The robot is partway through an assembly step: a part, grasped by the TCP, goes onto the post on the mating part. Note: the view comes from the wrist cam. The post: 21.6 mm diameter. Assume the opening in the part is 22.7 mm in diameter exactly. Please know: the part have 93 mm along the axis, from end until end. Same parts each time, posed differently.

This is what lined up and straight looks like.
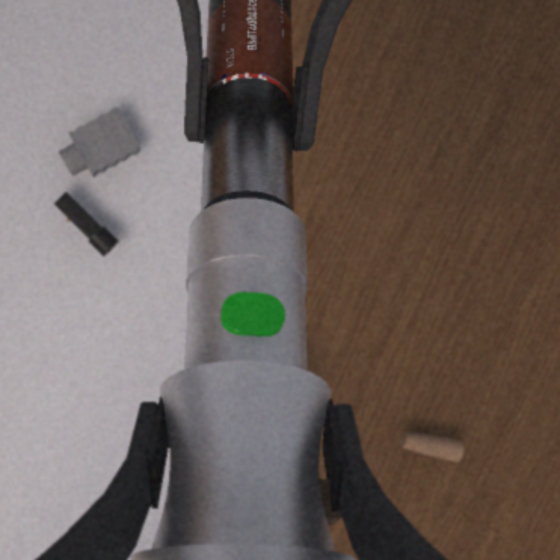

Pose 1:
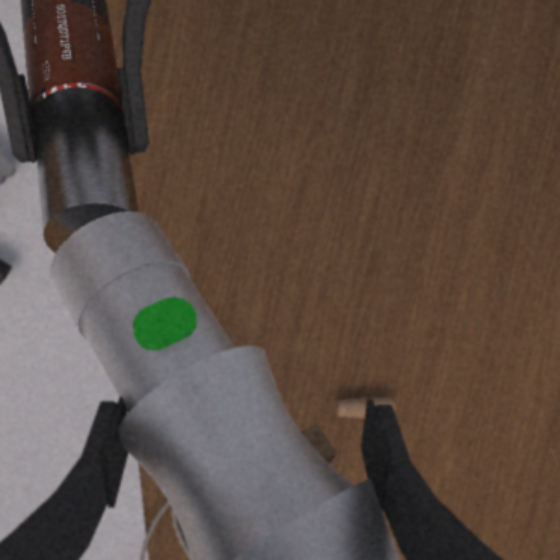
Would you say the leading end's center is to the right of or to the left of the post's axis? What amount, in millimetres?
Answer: right, 2.1 mm
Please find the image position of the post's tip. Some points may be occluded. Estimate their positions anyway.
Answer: [93, 234]
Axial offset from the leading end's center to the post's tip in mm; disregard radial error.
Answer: 6.0 mm

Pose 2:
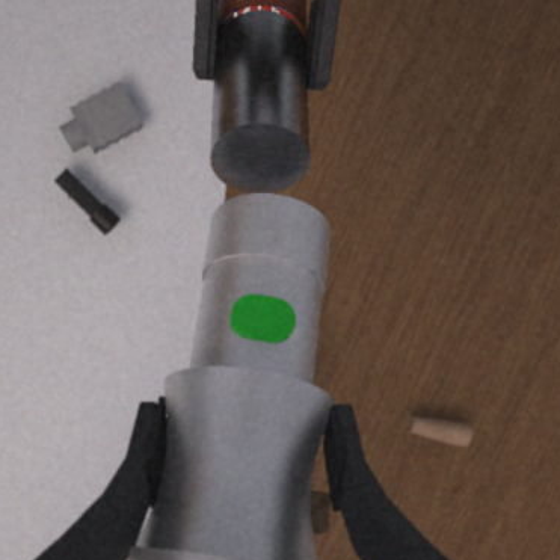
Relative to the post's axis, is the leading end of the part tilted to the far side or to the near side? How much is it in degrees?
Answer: near side, 4.4 degrees
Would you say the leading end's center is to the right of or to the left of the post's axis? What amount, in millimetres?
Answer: right, 2.2 mm
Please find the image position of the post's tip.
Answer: [260, 161]
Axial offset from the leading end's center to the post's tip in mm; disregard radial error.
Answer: 11.2 mm
